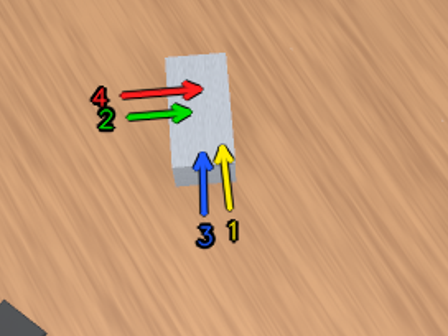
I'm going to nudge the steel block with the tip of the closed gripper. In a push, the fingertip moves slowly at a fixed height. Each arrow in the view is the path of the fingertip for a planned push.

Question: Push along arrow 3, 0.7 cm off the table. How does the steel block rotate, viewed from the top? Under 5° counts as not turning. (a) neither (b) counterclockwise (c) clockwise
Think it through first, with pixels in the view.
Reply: The push goes from (204, 213) to (202, 154).
In the view, it goes mostly up.
The center of mass is at (200, 119). Projected to the push's height, it's at (201, 126).
The push's line passes through the center of mass.
Pushing up, through the center of mass, slides it with almost no turn.
Answer: a
